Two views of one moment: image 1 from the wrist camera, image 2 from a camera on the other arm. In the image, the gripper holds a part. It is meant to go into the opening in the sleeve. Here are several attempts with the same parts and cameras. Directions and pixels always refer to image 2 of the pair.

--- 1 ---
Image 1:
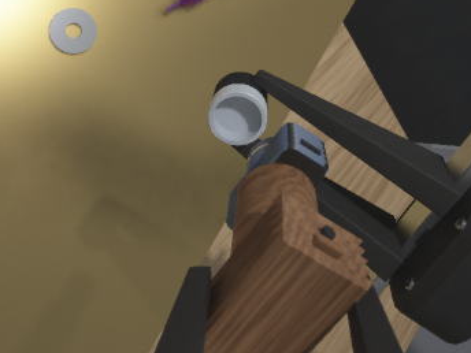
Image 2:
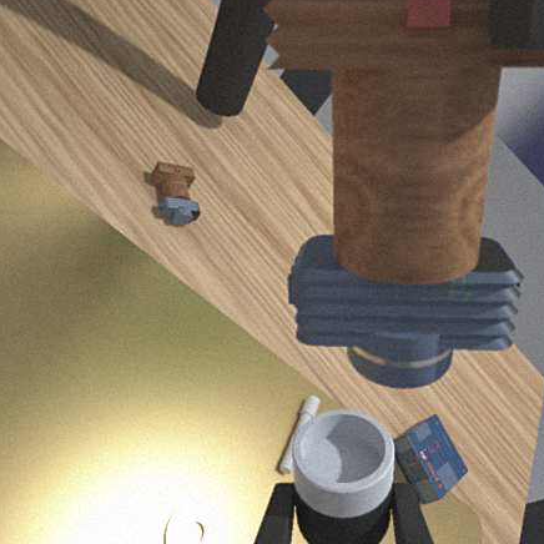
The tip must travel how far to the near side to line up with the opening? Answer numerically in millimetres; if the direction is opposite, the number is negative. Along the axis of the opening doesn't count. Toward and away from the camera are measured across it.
-12

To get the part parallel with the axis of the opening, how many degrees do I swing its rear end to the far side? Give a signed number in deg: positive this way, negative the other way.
0

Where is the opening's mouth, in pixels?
(343, 445)

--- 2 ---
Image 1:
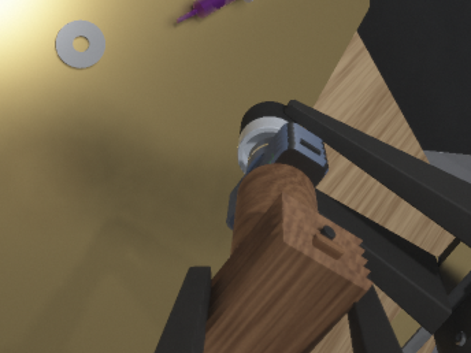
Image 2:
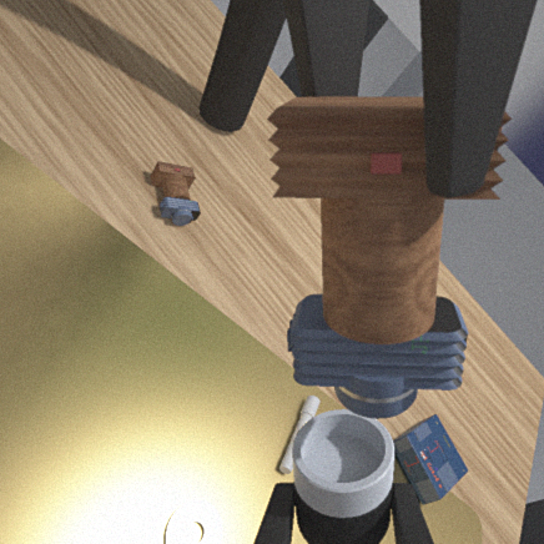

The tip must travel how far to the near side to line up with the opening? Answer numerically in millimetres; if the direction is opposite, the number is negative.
2

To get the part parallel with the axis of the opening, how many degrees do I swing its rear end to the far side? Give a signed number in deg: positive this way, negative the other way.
0

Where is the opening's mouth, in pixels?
(343, 445)

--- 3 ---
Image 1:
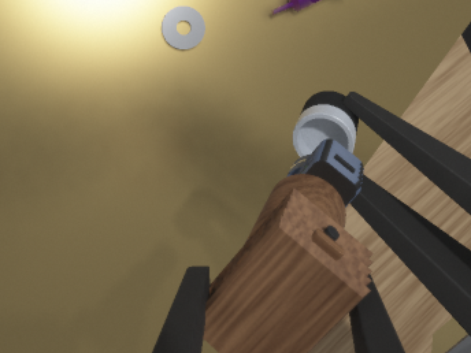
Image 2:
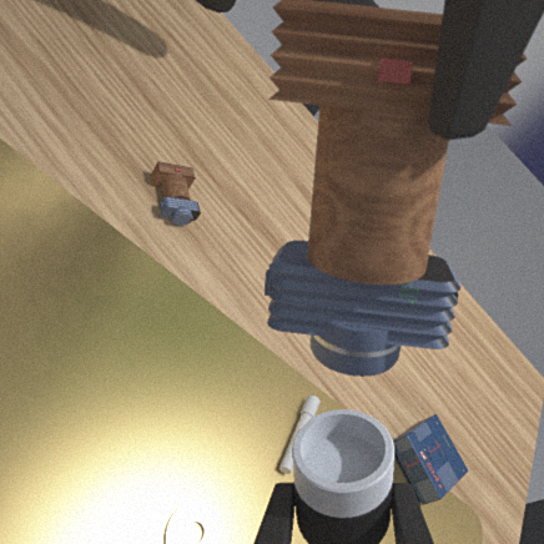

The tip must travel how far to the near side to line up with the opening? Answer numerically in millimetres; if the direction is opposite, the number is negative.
-1

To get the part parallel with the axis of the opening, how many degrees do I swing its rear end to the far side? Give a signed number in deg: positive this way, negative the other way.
-4

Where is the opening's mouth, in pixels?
(343, 445)

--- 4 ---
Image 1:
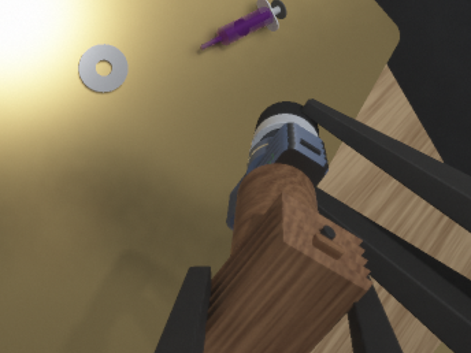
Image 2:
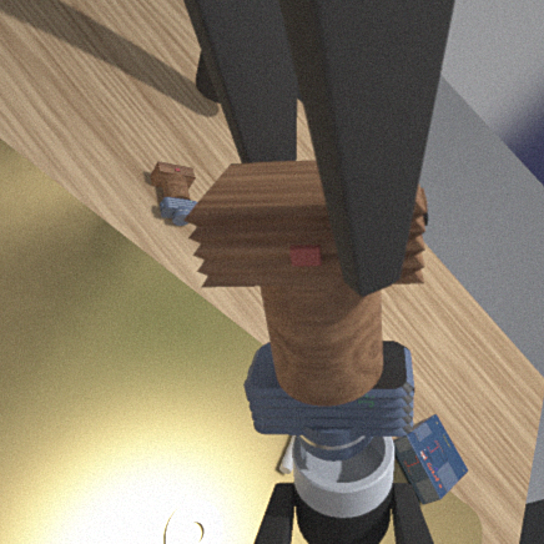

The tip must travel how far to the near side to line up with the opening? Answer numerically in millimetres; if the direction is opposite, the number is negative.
2

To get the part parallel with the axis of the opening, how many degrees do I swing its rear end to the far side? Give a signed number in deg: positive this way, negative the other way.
6

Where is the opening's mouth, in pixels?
(343, 445)

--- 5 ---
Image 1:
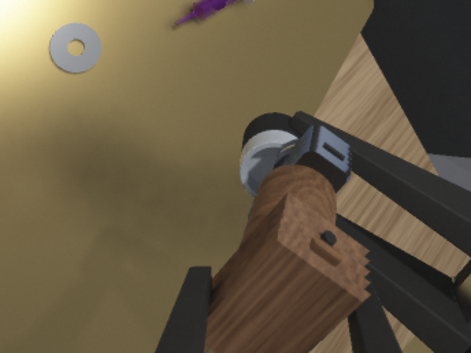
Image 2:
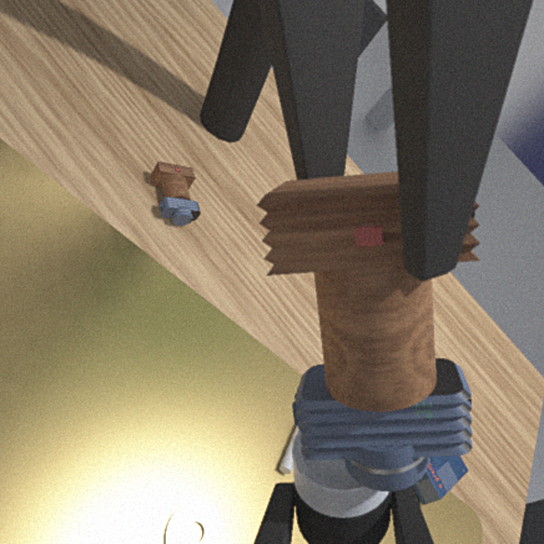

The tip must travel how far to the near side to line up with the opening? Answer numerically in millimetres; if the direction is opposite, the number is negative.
-5

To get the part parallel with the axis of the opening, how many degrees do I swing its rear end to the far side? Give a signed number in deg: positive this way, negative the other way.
-8

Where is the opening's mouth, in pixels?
(343, 445)
